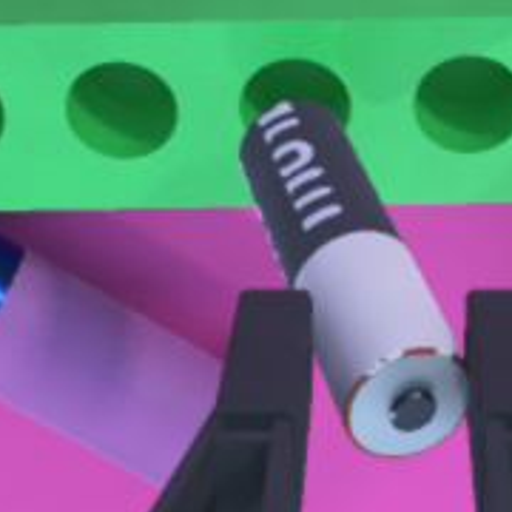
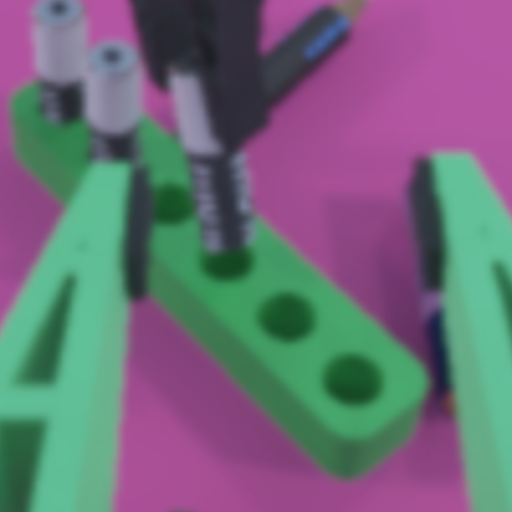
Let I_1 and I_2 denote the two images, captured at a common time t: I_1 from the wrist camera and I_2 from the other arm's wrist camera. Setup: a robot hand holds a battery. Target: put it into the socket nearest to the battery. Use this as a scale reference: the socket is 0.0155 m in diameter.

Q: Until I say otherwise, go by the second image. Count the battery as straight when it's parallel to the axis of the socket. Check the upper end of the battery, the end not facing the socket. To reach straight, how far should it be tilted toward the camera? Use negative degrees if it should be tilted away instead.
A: 14°

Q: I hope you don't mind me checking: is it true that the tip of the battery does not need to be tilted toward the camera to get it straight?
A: Yes

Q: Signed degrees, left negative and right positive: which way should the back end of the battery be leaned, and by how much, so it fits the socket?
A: +11°

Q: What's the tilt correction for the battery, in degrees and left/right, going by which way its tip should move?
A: 11° left
